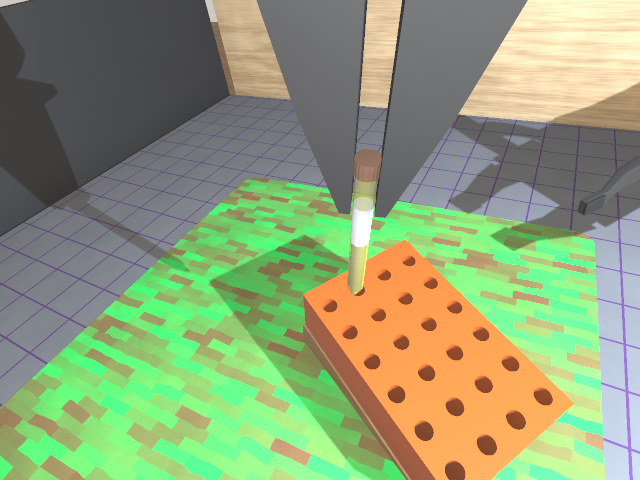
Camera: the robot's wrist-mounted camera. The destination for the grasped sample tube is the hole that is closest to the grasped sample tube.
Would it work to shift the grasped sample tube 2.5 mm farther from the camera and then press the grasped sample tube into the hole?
No. That move goes the wrong way. Move the grasped sample tube 2.5 mm closer to the camera. Then push it straight in.
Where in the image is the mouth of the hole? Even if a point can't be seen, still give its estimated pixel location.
(349, 332)
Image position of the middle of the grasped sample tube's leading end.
(354, 293)
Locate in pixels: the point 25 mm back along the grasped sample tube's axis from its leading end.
(356, 266)
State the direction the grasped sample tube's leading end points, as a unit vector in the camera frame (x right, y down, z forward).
[0.01, 0.64, 0.77]
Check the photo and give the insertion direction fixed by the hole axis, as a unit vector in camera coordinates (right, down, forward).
[0.01, 0.64, 0.77]
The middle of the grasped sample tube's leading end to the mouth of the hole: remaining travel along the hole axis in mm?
42.6 mm
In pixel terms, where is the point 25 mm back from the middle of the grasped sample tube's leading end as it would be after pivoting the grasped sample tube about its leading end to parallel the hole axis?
(356, 266)
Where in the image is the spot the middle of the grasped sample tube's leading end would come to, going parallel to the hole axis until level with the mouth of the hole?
(350, 328)
